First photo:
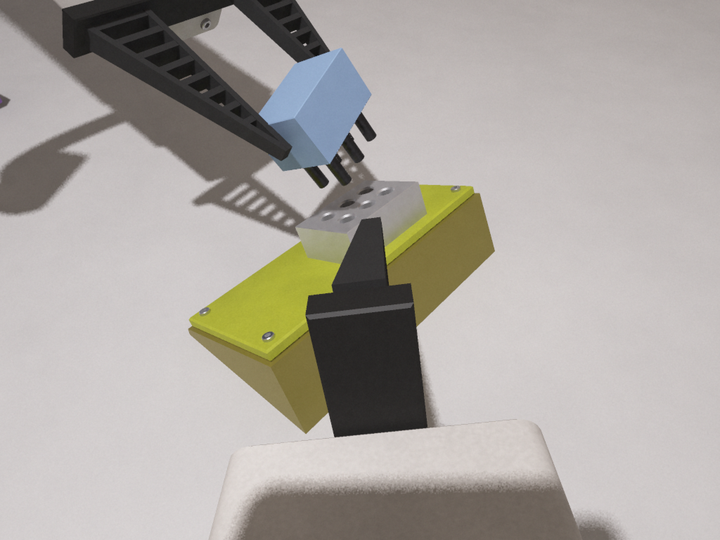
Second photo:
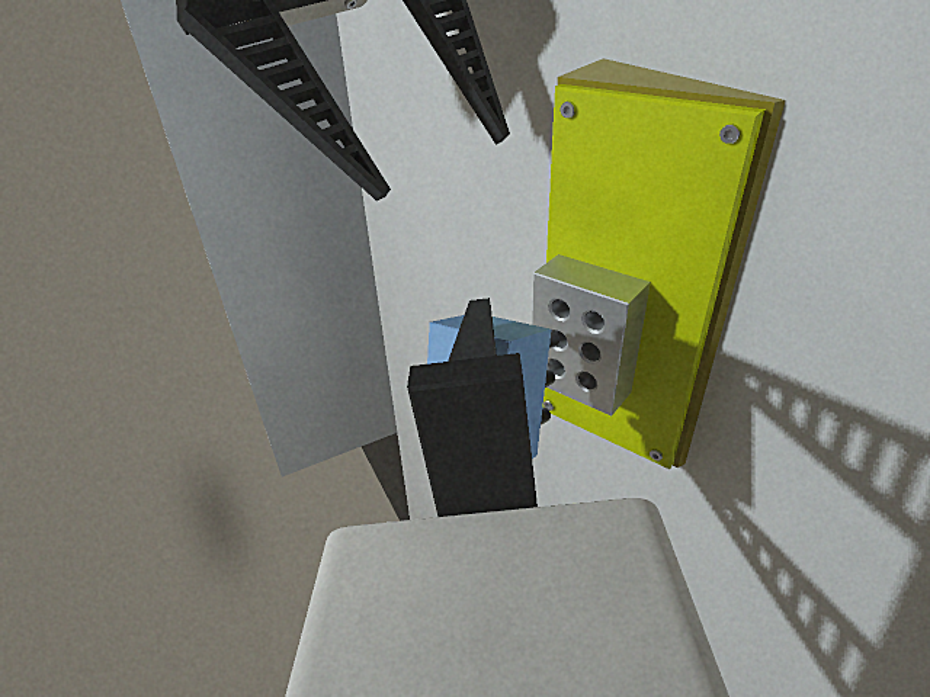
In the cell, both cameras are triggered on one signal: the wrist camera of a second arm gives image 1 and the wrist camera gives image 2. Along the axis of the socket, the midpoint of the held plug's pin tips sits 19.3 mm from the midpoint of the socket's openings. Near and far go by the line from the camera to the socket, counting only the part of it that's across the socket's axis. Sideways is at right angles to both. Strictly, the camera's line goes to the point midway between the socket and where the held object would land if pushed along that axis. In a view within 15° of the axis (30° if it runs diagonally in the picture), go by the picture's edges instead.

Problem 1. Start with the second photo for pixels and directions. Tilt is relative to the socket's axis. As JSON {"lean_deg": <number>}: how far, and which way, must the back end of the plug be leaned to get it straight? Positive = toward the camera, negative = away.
{"lean_deg": -18}
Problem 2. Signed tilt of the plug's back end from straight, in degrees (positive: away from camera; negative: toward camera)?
-18°
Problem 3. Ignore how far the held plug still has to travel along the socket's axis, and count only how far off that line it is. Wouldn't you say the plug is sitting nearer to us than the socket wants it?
No
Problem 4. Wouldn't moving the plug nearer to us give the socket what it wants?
Yes
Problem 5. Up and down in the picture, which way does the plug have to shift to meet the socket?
Down
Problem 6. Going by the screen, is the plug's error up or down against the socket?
The error is up on the screen.
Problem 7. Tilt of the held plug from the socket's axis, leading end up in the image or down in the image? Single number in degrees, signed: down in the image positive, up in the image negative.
11
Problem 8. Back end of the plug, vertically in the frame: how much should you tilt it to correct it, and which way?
11°, down
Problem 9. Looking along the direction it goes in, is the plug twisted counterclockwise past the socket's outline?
Yes.
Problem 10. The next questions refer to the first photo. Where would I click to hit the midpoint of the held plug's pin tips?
[347, 160]
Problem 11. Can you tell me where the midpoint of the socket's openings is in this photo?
[356, 203]
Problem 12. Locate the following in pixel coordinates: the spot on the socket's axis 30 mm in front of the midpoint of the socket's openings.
[333, 135]
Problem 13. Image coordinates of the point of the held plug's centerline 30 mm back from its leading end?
[303, 100]
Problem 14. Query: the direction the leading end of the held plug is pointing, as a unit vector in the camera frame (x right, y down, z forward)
[0.52, 0.59, 0.61]
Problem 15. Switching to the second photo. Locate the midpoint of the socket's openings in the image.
[573, 346]
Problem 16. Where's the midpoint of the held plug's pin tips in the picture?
[531, 372]
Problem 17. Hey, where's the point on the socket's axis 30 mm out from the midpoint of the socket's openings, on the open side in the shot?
[521, 396]
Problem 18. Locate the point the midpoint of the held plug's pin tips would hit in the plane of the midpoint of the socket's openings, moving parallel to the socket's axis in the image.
[563, 342]
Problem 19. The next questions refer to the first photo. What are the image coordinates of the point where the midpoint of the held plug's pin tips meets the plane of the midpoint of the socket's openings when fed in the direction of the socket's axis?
[362, 204]
